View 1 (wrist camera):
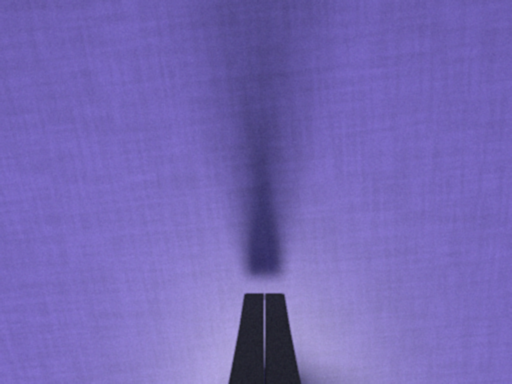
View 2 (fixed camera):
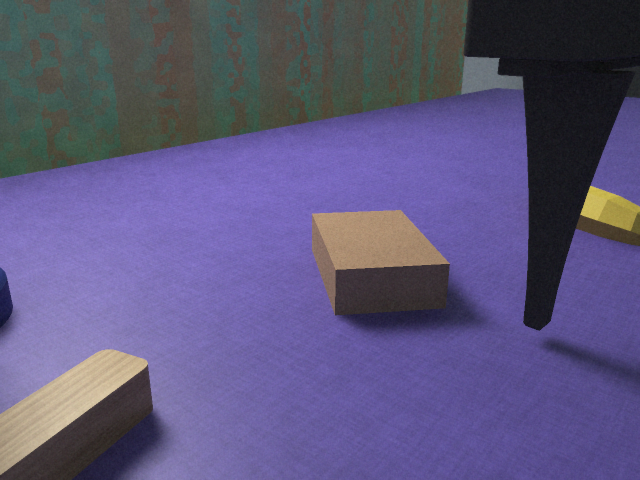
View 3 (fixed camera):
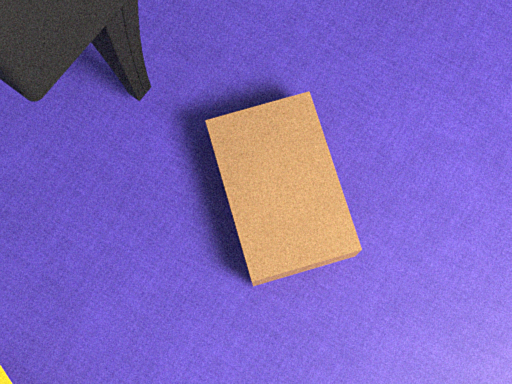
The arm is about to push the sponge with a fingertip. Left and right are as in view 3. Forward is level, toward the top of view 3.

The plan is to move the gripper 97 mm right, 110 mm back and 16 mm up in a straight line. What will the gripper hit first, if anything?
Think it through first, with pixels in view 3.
Path of the gripper's tip: (140, 91) to (311, 275)
Height above the table: 7 mm to 23 mm
After 58 mm, a finger hits the sponge at (214, 148).
Answer: The sponge
